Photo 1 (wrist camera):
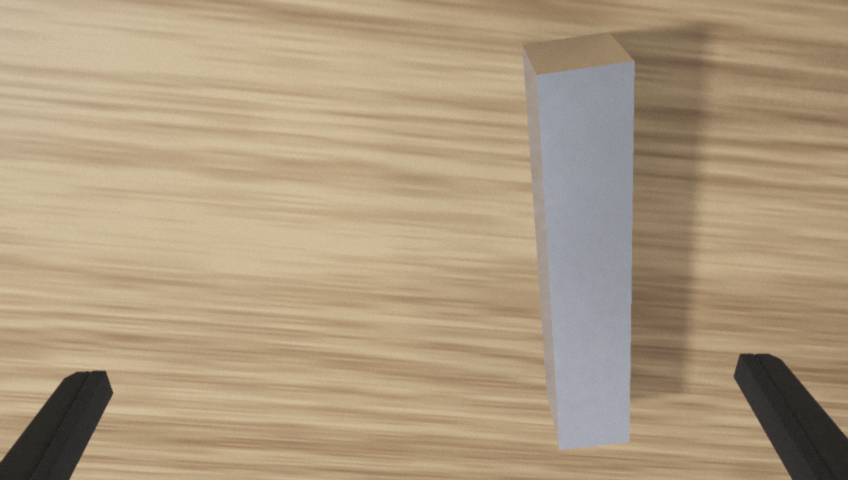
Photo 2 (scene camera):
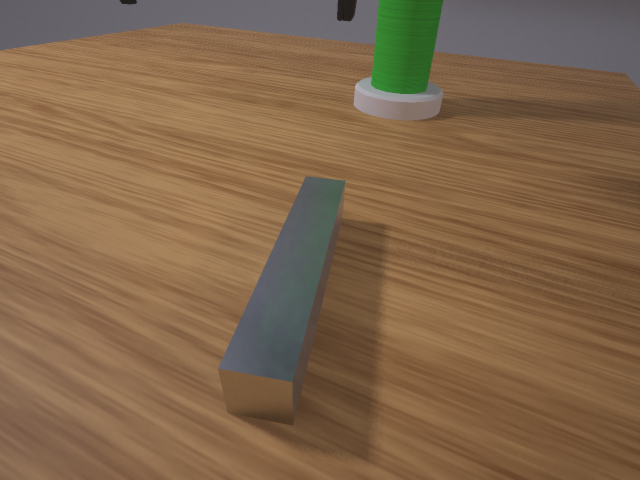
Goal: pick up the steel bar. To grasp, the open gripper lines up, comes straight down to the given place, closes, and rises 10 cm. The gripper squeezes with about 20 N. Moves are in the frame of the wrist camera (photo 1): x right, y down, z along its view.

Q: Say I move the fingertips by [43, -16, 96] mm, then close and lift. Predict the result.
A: It's held firmly, and lifts cleanly.
